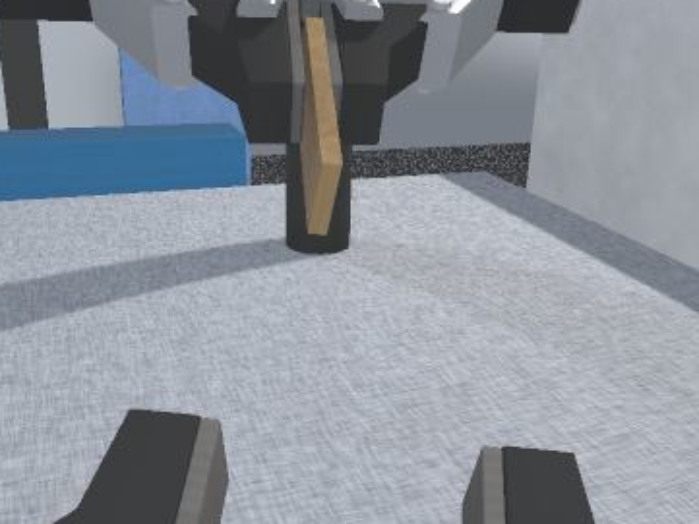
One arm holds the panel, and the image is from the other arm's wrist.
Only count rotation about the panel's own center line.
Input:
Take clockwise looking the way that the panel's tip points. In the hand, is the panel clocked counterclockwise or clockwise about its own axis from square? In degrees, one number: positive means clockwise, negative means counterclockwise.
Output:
-5

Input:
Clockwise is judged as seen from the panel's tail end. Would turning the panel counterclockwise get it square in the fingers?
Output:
No

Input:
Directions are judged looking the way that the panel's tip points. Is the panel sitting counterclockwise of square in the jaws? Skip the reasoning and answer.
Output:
Yes

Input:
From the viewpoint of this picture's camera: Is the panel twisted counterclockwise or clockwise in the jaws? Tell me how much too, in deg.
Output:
Clockwise, 5°
